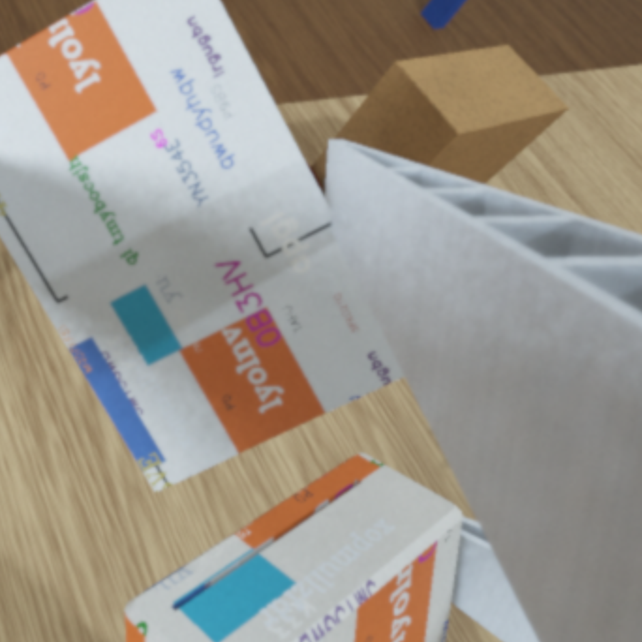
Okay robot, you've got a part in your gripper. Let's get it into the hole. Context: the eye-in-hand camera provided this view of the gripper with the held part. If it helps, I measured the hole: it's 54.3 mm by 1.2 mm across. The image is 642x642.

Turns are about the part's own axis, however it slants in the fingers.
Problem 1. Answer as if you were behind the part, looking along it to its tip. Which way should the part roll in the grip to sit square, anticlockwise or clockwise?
anticlockwise

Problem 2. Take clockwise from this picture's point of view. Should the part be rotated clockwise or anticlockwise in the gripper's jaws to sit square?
anticlockwise

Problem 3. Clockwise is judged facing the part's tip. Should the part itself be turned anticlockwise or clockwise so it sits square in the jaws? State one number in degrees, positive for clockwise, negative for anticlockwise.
2

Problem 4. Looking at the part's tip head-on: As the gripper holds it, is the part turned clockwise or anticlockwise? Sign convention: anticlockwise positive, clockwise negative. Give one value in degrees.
2
